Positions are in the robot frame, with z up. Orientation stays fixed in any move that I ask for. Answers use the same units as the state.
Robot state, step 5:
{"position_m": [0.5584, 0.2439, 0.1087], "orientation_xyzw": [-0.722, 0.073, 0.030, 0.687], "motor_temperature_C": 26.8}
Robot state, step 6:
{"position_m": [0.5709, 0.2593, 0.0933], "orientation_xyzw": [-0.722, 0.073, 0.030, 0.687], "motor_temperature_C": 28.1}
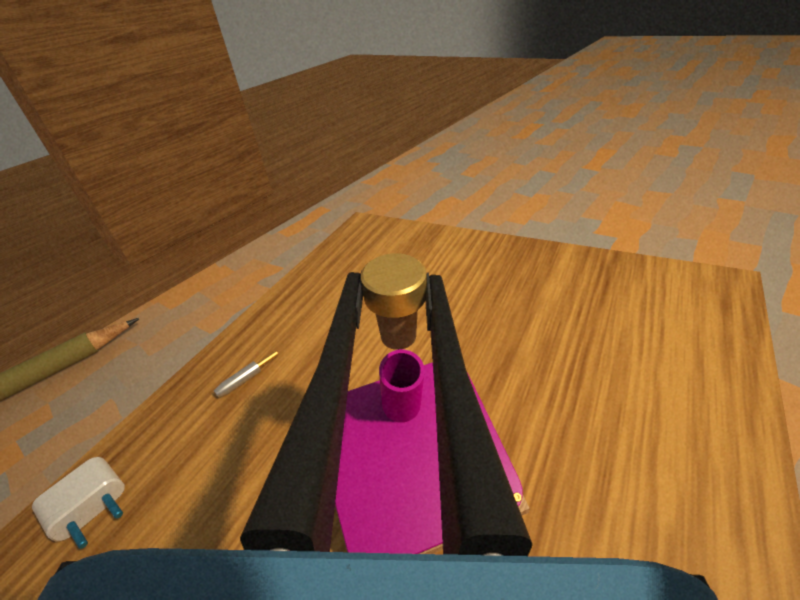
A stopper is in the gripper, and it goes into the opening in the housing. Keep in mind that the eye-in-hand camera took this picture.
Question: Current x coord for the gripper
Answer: 0.5709 m

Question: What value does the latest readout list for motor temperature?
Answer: 28.1 C
